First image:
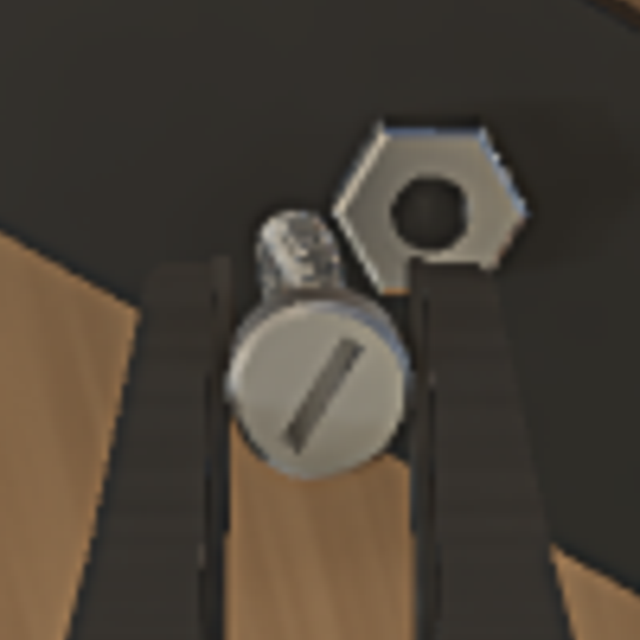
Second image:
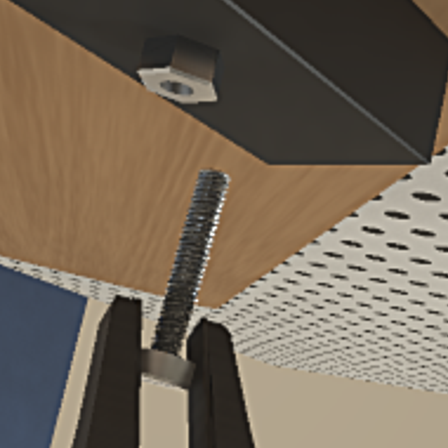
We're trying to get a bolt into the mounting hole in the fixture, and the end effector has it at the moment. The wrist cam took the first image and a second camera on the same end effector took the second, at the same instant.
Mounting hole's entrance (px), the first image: (430, 214)
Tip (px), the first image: (296, 247)
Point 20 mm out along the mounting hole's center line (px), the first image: (448, 301)
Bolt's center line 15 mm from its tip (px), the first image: (309, 325)
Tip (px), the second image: (215, 174)
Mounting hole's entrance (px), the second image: (177, 88)
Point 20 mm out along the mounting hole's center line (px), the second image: (136, 250)
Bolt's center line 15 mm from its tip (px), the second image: (181, 294)
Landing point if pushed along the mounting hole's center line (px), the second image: (230, 107)
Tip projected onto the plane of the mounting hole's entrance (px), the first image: (297, 213)
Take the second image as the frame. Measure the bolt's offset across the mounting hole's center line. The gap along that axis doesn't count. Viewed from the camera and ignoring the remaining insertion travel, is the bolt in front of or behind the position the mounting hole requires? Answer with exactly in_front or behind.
behind
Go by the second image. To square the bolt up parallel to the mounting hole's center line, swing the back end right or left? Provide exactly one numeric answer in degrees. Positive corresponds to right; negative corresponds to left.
+2
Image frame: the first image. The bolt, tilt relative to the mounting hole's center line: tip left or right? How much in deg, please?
Left, 3°
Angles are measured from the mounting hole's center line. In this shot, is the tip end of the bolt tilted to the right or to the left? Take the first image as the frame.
It's tilted to the left.
